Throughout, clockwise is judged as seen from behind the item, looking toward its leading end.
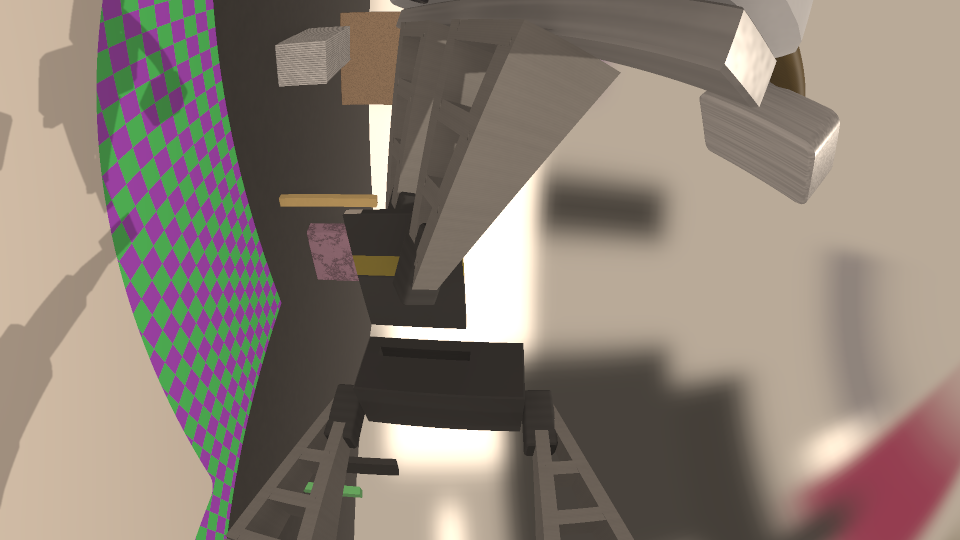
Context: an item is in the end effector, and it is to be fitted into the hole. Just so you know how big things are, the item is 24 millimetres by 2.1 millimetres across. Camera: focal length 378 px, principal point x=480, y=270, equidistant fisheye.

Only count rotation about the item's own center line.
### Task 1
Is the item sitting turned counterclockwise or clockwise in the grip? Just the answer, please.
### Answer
Clockwise
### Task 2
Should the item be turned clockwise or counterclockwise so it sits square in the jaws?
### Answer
Counterclockwise
